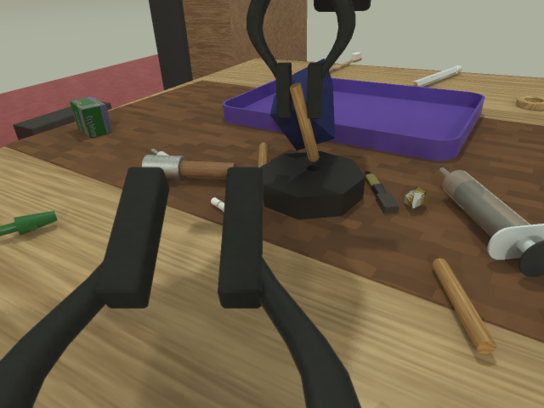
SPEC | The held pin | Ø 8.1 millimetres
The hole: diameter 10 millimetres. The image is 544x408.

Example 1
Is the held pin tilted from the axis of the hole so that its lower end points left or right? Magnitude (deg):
14 deg right

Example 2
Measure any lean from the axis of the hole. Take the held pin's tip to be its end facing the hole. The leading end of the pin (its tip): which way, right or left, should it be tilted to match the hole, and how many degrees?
Left, 14°

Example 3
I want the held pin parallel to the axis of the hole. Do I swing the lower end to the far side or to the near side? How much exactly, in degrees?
4 deg to the near side

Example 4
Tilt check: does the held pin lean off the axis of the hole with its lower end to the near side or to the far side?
Far side

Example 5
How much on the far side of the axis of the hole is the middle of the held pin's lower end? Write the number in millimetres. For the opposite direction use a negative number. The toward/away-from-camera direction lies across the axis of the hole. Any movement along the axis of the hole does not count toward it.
1.2
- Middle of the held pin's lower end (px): (314, 161)
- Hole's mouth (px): (313, 168)
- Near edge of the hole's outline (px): (313, 171)
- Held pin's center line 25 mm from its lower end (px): (306, 130)
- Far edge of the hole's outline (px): (313, 165)
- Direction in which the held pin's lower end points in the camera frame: [0.29, 0.80, 0.52]
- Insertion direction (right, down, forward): [0.04, 0.86, 0.51]
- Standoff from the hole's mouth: 5.0 mm
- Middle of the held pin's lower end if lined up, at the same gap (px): (313, 162)
